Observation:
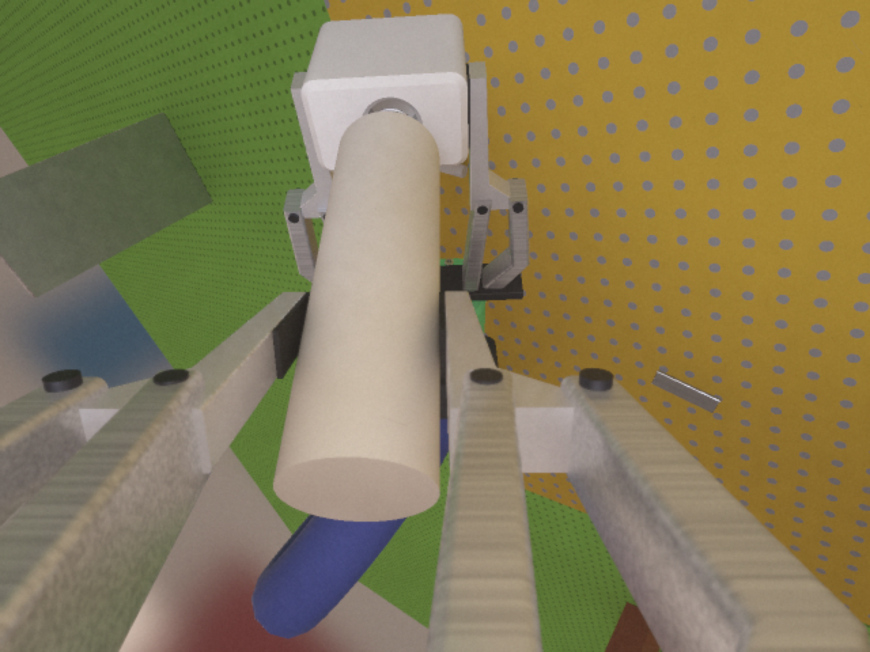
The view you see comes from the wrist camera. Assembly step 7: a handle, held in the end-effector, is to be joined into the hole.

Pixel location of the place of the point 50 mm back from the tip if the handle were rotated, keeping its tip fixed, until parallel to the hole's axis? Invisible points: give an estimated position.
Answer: [382, 229]

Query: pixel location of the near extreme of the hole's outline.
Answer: [394, 102]

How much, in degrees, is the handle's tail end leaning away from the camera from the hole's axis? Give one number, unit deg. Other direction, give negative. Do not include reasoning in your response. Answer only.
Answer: 0

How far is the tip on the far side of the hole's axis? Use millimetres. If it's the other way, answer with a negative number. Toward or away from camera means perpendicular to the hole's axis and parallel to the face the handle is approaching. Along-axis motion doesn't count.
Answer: 0.6

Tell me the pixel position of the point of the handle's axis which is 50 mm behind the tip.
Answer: [382, 228]

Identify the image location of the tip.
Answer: [391, 129]

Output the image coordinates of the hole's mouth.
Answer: [392, 127]

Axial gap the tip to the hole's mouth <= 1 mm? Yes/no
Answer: Yes

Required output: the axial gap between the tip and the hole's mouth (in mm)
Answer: 0.2 mm

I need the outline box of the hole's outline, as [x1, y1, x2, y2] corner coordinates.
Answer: [365, 102, 418, 149]

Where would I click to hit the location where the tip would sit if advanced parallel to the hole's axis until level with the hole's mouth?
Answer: [391, 128]
